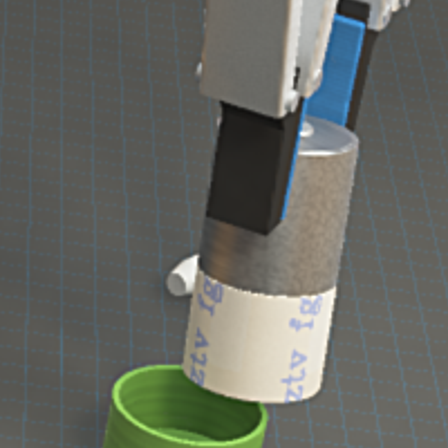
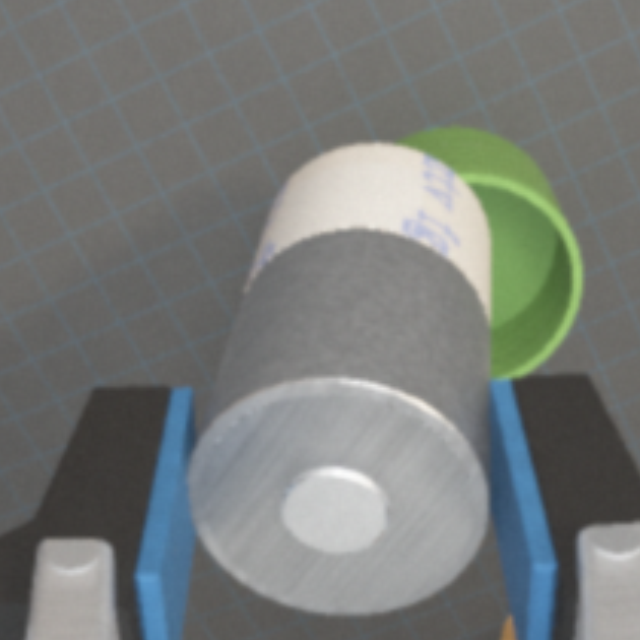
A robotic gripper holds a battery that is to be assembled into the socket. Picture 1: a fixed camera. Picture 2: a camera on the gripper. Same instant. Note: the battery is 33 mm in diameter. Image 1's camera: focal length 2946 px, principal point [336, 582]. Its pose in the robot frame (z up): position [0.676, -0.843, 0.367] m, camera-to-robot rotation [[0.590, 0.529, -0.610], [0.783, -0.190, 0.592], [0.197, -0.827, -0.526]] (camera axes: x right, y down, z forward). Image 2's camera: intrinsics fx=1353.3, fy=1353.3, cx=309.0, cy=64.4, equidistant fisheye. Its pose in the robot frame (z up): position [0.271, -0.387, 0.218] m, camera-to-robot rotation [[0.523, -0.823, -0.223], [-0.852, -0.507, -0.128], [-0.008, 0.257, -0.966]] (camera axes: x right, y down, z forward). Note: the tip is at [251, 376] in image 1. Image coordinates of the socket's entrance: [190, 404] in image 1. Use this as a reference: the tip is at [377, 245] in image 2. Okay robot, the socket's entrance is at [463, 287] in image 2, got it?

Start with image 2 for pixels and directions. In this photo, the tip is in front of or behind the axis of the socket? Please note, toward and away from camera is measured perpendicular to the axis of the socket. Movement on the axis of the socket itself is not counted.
in front
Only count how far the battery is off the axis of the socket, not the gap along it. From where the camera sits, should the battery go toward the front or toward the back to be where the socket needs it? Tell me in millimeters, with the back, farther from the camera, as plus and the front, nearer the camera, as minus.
+11.4 mm
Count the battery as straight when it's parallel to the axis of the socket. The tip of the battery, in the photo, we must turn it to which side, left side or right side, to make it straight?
left
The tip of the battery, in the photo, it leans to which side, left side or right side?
right
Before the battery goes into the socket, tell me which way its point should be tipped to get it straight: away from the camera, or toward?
Away
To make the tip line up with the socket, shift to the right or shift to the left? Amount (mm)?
11.6 mm right
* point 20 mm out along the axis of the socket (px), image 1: [205, 330]
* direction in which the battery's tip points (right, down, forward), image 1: [-0.15, 0.90, 0.41]
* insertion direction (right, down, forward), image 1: [-0.20, 0.83, 0.53]
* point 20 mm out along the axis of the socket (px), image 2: [477, 346]
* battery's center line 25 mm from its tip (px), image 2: [363, 334]
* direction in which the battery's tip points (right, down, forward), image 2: [0.12, -0.34, 0.93]
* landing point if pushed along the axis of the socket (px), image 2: [376, 232]
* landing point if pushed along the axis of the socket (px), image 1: [247, 395]
